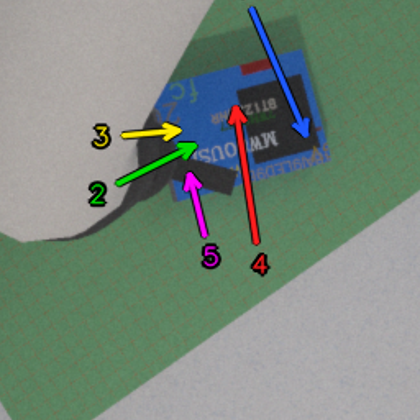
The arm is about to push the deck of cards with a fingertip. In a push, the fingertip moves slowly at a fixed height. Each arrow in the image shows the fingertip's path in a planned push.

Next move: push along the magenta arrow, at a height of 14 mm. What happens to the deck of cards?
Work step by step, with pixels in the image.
The push goes from (204, 235) to (189, 174).
In the image, it goes mostly up.
The center of mass is at (238, 125).
The push's line passes left of the center of mass.
Pushing up, left of the center of mass, turns it clockwise.
Answer: It slides, and turns clockwise by about 20° (seen from above).
